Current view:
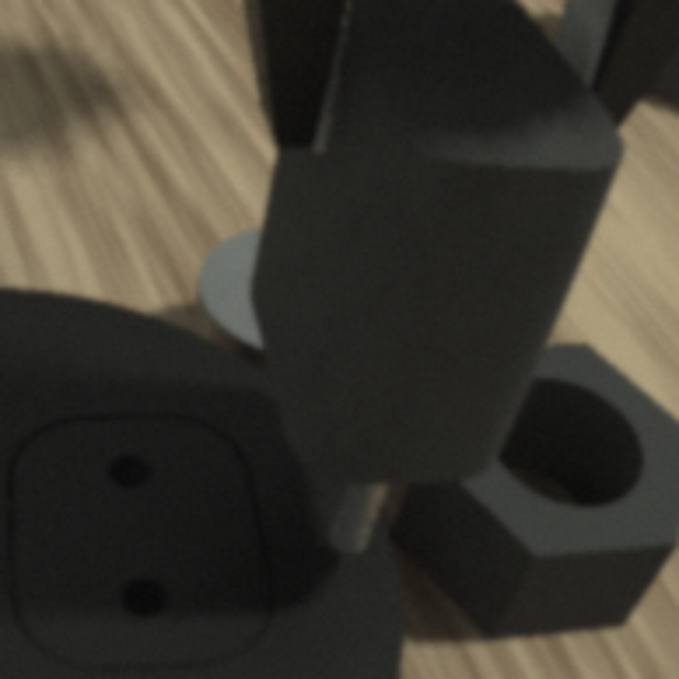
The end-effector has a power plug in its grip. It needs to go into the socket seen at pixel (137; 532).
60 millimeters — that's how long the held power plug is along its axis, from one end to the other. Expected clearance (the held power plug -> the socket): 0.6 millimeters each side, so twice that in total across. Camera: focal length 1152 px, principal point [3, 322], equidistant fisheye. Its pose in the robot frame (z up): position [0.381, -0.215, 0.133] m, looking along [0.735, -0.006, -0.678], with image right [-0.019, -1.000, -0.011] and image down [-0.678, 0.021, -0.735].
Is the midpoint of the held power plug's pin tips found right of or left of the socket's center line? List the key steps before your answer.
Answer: Tip at [330, 480], socket at [137, 532]
Gap along the axis ≈ 3.4 mm
Pushed straight in, it lands at [325, 497]
Its miss has a component of 176.6 px right
Scale that way ≈ 8.1 px/mm
Offset = 176.6 / 8.1 = 21.8 mm
Answer: Right
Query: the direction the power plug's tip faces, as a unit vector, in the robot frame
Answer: [-0.01, 0.03, -1.00]
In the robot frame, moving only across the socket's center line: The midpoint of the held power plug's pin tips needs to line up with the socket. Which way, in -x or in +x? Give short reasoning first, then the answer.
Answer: Move right ≈ -21.8 mm, along [-0.32, -0.95, 0.00]
Move away from the camera ≈ -11.6 mm, along [0.95, -0.32, 0.00]
x: -21.8 × -0.32 + -11.6 × 0.95 = -4.0 mm
Answer: -x
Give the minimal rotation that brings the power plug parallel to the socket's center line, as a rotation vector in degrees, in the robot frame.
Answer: [-2, -1, 0]
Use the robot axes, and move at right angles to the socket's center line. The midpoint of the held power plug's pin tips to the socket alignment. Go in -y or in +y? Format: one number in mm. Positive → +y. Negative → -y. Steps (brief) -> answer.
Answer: Move right ≈ -21.8 mm, along [-0.32, -0.95, 0.00]
Move away from the camera ≈ -11.6 mm, along [0.95, -0.32, 0.00]
y: -21.8 × -0.95 + -11.6 × -0.32 = 24.4 mm
Answer: 24.4
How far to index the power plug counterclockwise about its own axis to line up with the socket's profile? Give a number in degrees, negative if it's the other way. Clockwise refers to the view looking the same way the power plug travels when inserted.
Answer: 0
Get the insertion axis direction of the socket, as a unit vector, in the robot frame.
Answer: [0.00, 0.00, -1.00]
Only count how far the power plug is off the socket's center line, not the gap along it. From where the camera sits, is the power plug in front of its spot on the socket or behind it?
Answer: behind
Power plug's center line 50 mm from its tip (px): [437, 136]
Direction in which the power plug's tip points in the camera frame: [-0.02, 0.74, 0.67]
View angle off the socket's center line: 37°
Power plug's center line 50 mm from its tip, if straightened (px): [423, 139]
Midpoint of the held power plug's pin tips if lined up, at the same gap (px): [139, 514]
